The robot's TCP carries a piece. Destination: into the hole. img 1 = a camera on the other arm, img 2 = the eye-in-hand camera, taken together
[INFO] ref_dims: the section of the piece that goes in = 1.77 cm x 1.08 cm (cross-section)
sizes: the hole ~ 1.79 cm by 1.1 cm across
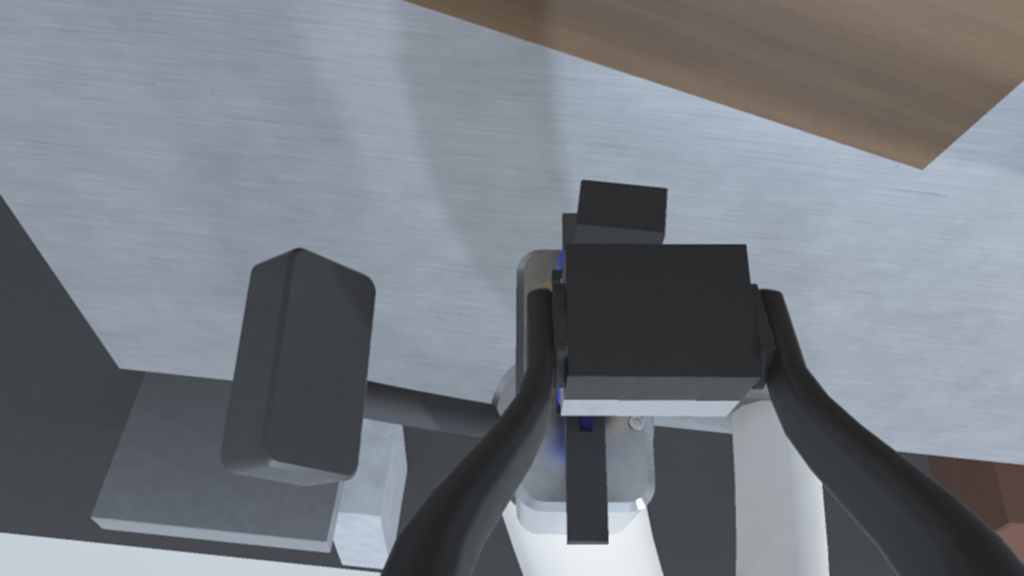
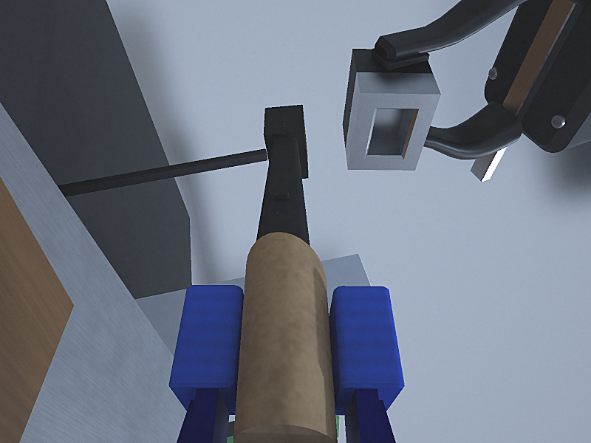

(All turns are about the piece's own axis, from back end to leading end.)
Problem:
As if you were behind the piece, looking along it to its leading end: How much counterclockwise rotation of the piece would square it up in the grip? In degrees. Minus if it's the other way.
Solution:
-7

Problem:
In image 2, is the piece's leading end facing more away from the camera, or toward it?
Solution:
away

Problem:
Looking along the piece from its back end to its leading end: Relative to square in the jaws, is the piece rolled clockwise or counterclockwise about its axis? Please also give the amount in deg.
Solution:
7 degrees counterclockwise

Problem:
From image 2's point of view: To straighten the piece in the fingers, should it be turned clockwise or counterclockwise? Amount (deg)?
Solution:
7 degrees clockwise

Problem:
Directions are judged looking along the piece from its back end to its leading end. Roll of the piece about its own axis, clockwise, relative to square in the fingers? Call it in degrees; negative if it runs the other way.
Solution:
-7
